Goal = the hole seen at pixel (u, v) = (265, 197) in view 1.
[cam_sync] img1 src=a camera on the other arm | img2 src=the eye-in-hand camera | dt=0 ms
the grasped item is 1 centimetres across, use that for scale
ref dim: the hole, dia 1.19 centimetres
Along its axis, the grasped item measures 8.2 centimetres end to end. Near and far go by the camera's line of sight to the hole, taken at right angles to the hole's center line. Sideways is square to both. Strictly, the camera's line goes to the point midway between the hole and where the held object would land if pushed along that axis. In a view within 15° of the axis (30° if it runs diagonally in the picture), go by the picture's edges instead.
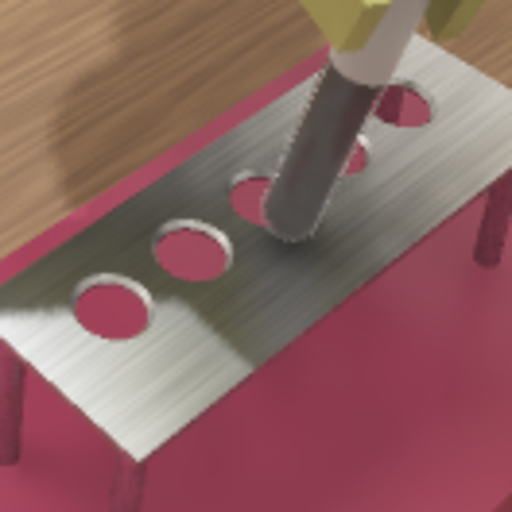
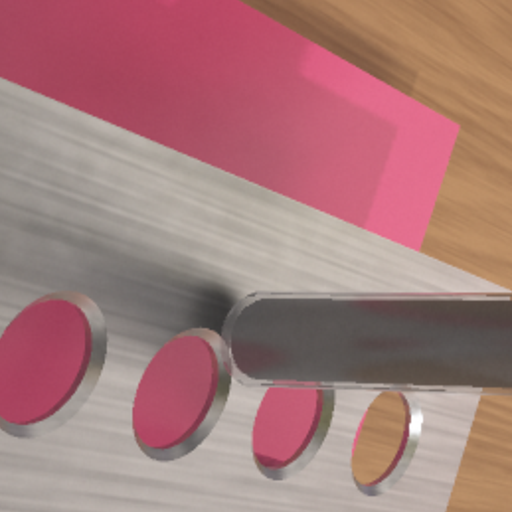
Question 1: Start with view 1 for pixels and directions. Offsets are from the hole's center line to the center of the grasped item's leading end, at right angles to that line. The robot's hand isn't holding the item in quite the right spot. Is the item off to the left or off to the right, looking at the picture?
It's off to the right.
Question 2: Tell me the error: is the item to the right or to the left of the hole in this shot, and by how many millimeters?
To the right, 4 millimeters
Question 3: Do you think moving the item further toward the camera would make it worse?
Yes
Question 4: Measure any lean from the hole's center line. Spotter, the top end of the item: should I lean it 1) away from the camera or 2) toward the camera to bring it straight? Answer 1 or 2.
1
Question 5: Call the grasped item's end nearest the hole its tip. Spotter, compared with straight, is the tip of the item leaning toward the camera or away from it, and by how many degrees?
Away from the camera, 4.1°
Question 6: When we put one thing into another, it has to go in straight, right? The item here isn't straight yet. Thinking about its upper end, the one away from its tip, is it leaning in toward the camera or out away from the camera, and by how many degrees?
In toward the camera, 4.1 degrees.
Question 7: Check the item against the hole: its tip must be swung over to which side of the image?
Right
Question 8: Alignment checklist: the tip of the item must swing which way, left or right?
right
